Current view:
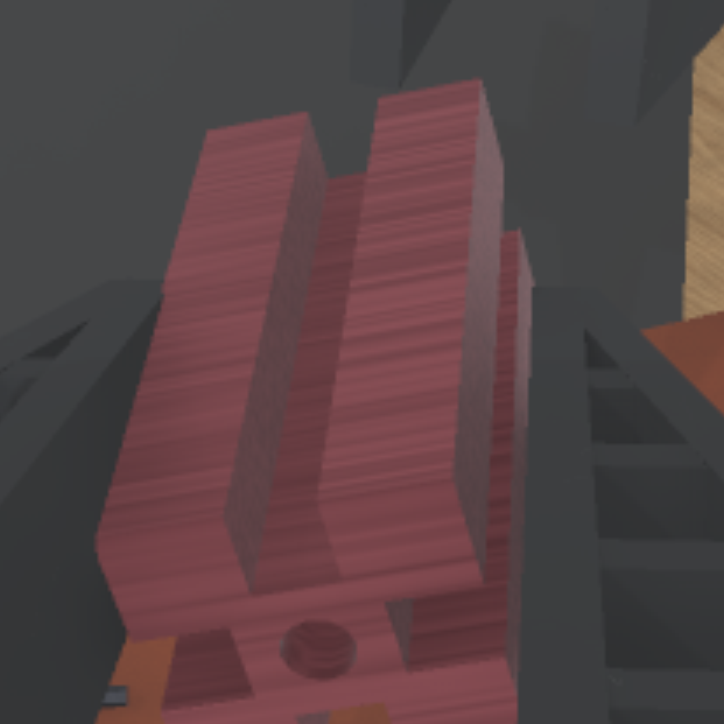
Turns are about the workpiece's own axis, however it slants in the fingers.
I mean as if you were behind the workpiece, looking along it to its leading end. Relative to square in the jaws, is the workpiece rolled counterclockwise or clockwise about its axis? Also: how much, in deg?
counterclockwise, 13 deg
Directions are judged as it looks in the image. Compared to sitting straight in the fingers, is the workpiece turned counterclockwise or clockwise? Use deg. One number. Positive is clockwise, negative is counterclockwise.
-13
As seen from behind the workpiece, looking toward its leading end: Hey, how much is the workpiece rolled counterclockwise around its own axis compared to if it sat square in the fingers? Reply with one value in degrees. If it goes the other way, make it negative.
13
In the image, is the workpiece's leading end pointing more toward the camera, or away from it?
away
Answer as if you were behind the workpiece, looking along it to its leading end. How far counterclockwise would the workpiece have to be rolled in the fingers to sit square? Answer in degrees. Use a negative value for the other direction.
-13
